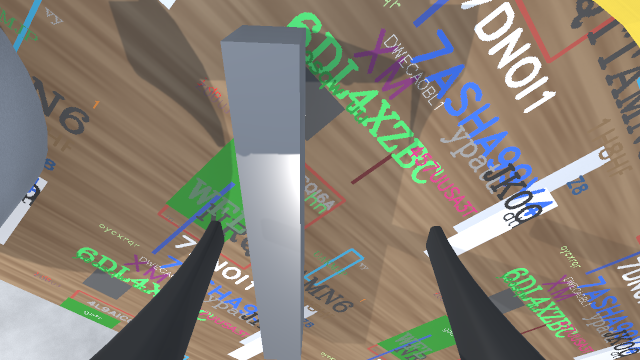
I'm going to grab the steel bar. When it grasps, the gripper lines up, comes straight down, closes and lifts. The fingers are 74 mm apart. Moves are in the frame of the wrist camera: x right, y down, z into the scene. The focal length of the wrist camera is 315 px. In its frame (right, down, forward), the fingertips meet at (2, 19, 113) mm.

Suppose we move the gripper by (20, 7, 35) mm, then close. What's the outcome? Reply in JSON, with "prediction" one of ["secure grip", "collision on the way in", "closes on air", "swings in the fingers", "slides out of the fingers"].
{"prediction": "collision on the way in"}

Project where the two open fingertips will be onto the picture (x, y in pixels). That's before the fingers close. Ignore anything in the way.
(287, 232) and (444, 236)

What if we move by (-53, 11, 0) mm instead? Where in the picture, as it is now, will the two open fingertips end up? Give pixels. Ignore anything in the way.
(78, 260) and (281, 265)

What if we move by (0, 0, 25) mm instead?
(240, 222) and (408, 226)
